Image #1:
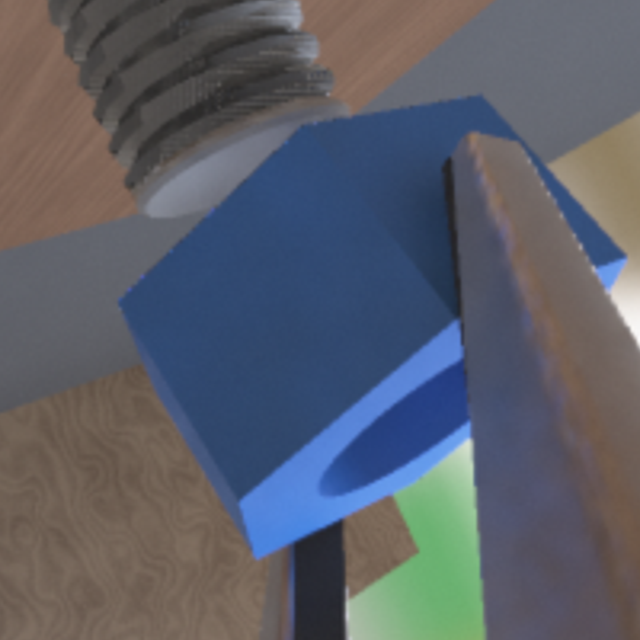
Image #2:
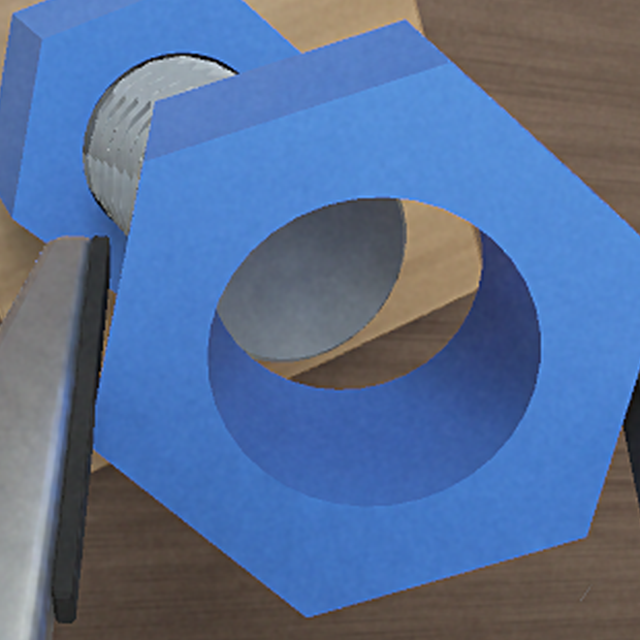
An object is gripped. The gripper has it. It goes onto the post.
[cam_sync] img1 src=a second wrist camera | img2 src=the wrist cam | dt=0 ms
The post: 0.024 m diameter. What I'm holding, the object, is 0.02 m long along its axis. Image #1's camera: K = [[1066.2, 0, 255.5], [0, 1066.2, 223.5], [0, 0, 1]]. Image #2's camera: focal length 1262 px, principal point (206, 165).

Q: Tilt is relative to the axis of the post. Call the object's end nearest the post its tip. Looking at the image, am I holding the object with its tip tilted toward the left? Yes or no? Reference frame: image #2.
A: No

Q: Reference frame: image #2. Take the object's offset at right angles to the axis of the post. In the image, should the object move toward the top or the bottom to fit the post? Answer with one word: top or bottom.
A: bottom
